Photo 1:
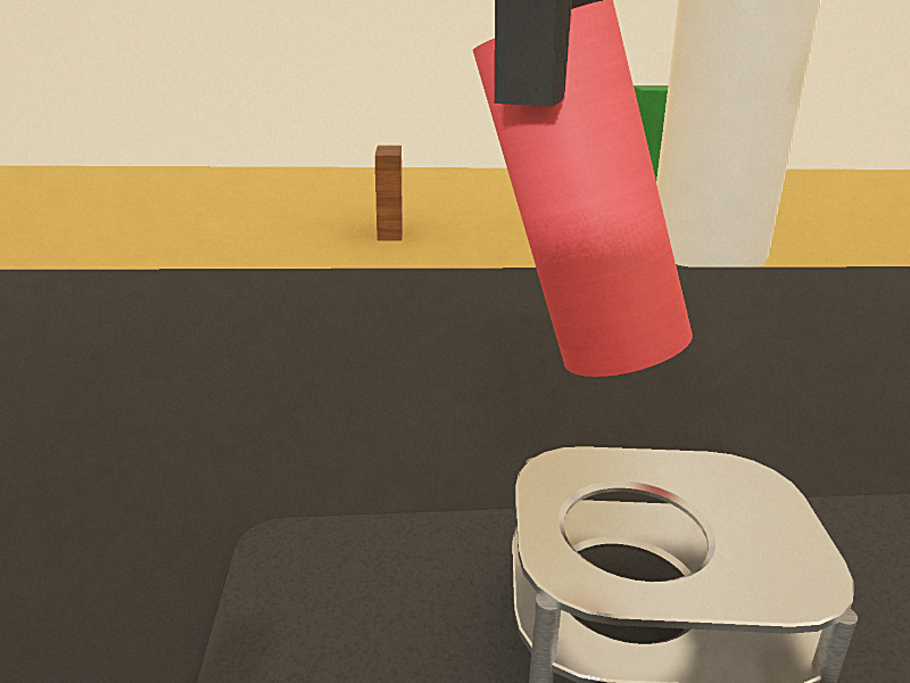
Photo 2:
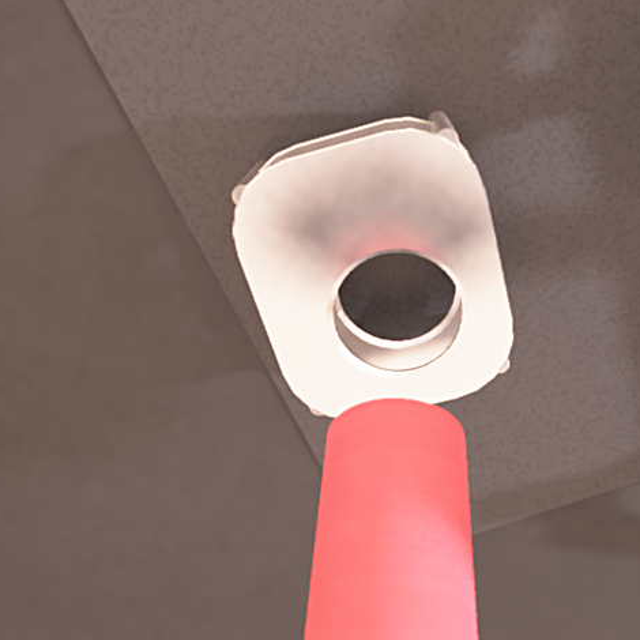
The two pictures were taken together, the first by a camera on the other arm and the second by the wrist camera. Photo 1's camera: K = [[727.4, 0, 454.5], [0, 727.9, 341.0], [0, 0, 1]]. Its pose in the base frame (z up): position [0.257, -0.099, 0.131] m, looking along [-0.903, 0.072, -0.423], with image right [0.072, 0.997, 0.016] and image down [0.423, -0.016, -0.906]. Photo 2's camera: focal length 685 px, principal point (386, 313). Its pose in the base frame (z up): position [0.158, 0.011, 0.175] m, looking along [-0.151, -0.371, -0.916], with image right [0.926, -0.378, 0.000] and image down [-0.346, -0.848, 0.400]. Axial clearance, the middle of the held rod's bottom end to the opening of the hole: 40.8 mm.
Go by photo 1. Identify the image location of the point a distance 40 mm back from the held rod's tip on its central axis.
(572, 145)
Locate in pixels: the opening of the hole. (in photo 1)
(635, 526)
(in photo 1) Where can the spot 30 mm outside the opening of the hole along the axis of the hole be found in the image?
(653, 404)
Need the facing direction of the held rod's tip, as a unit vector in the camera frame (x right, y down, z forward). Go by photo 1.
[0.31, 0.91, 0.28]
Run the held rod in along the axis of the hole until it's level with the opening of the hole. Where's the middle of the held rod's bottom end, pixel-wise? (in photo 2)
(393, 341)
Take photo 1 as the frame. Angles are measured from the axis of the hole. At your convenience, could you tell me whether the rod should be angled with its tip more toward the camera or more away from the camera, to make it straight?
Away
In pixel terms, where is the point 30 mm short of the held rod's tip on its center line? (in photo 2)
(391, 607)
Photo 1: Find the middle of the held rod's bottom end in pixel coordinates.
(626, 348)
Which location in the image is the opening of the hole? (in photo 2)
(397, 316)
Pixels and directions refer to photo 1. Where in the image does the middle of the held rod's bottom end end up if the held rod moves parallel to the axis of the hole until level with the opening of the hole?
(605, 517)
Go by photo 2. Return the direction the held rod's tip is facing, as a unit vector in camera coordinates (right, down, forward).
[0.03, -0.69, 0.72]
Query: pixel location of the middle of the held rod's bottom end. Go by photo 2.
(395, 440)
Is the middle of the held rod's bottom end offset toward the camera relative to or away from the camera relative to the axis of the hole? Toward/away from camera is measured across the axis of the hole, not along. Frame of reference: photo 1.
Away
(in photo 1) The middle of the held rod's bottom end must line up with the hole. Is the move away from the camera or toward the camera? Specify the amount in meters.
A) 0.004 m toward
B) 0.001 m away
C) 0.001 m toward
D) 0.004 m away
C
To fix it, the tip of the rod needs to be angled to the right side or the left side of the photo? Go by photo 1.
It needs to be angled to the left side.
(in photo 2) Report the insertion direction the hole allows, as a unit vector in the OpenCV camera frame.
[0.00, -0.40, 0.92]
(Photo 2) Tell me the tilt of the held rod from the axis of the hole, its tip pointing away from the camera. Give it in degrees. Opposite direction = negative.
-20
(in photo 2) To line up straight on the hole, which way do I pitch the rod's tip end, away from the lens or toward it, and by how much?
Away from the lens, 20°
